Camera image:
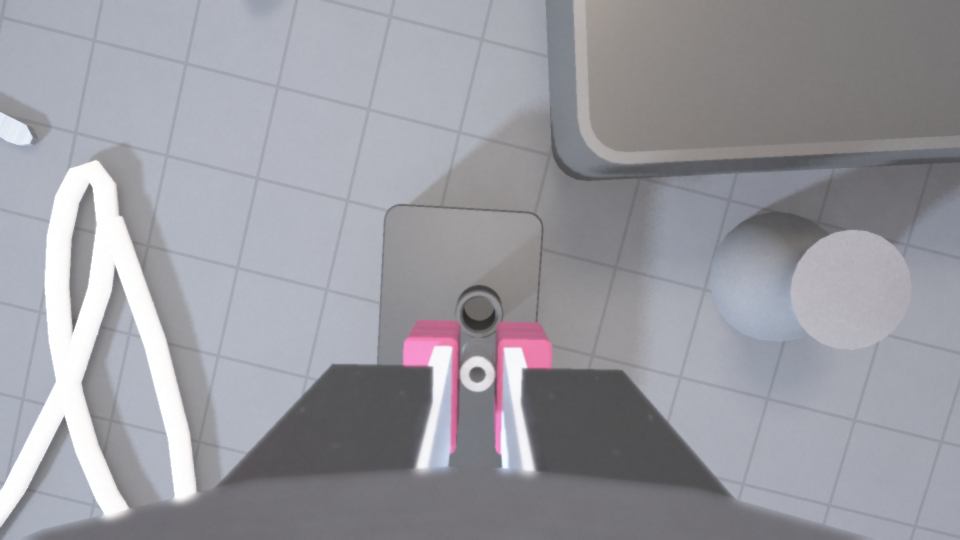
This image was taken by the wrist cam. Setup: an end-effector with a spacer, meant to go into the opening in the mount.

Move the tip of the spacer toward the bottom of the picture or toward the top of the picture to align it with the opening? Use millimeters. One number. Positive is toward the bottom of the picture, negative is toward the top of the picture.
-9
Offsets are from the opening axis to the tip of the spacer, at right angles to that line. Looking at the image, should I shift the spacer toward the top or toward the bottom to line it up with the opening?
Shift it toward the top of the image.
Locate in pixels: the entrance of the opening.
[479, 314]
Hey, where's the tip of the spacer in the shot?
[477, 352]
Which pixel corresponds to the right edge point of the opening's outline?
[495, 314]
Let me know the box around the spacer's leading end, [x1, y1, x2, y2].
[462, 337, 493, 368]
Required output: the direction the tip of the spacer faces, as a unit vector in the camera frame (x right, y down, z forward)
[0.00, -0.10, 0.99]
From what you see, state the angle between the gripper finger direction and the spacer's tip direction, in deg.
0.0
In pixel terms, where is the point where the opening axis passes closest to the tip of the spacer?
[479, 316]
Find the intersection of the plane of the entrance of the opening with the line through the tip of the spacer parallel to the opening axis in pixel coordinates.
[477, 350]
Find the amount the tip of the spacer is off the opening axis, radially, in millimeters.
9
